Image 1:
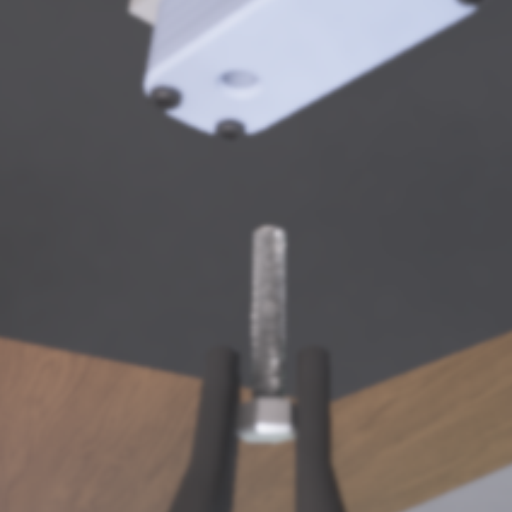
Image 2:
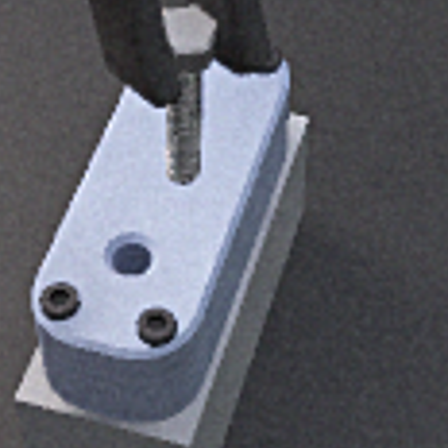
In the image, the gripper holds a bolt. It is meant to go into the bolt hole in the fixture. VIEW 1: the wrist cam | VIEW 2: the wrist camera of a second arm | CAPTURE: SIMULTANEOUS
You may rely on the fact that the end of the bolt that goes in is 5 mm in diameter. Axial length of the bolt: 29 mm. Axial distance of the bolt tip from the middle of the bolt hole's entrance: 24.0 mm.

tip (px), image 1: [269, 232]
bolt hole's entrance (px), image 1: [239, 84]
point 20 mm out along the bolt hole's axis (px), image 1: [231, 190]
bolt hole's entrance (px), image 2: [131, 255]
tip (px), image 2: [182, 171]
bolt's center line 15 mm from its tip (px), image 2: [184, 100]
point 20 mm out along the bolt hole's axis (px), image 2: [124, 171]
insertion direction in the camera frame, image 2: [0.00, 0.65, 0.76]
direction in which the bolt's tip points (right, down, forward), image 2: [-0.04, 0.64, 0.77]
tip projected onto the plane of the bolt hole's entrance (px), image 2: [186, 272]
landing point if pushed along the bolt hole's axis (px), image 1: [274, 106]

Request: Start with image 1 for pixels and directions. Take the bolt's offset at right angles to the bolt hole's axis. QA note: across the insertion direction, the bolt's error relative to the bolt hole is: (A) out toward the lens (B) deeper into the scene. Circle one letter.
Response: B

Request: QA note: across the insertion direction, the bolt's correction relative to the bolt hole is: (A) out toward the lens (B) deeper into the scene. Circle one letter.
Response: A

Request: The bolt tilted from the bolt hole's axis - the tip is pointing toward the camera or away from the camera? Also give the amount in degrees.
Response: toward, 2 degrees

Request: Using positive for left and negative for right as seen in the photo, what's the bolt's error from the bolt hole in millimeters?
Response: -6.4 mm

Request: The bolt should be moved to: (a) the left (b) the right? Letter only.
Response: a

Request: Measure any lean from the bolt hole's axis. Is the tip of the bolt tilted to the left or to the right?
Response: The tip is tilted to the left.

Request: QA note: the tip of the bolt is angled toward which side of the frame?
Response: Left
